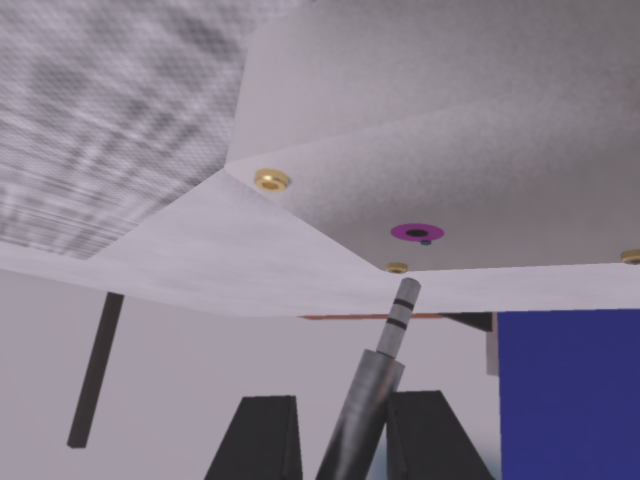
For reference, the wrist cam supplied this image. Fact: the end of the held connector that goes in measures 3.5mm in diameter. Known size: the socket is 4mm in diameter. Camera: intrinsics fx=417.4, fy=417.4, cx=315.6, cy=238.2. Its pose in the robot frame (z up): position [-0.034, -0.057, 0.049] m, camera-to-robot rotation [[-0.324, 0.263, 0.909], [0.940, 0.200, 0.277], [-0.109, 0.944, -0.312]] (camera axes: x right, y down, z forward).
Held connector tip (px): [412, 280]
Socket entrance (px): [417, 233]
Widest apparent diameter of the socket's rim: 23 px
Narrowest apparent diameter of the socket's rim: 8 px
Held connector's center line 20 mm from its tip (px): [371, 393]
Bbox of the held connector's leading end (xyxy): [405, 277, 419, 283]
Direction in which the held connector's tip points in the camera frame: [0.39, -0.87, 0.28]
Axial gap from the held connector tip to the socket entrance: 8.4 mm
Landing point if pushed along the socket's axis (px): [414, 234]
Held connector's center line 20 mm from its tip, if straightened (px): [407, 403]
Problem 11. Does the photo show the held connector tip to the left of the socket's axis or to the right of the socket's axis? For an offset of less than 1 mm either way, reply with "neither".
neither
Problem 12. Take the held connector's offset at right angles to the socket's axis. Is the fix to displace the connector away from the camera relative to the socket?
No
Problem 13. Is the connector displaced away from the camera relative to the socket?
Yes
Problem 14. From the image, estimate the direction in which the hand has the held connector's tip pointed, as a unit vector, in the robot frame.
[-0.10, 0.27, -0.96]
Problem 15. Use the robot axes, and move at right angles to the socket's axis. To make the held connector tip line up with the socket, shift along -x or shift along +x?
-x
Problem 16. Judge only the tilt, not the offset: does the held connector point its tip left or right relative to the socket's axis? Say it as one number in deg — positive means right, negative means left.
17
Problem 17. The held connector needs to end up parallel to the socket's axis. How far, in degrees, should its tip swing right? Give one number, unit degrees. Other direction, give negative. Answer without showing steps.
-17
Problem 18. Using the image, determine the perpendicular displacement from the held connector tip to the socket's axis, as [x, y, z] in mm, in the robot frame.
[-1.1, -0.1, 0.0]
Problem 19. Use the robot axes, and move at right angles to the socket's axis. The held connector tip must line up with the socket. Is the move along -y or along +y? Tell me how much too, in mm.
-y, 0.1 mm
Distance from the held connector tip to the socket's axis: 1.2 mm
